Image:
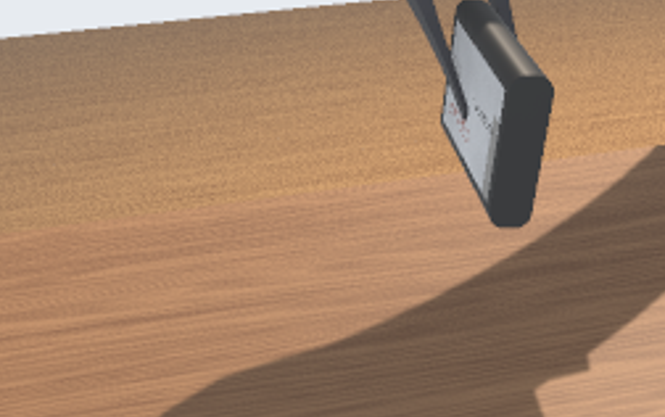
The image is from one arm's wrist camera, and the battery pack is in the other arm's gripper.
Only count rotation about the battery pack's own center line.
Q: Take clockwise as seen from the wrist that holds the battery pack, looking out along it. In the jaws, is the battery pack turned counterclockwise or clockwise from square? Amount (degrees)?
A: 19° counterclockwise
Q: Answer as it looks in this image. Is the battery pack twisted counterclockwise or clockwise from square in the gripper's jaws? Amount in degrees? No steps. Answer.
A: 19° clockwise
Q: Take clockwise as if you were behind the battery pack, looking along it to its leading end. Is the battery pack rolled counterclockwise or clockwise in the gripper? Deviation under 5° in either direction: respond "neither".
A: Counterclockwise
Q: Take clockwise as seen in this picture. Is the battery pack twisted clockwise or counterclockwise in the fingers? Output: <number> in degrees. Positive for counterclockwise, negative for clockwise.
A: -19
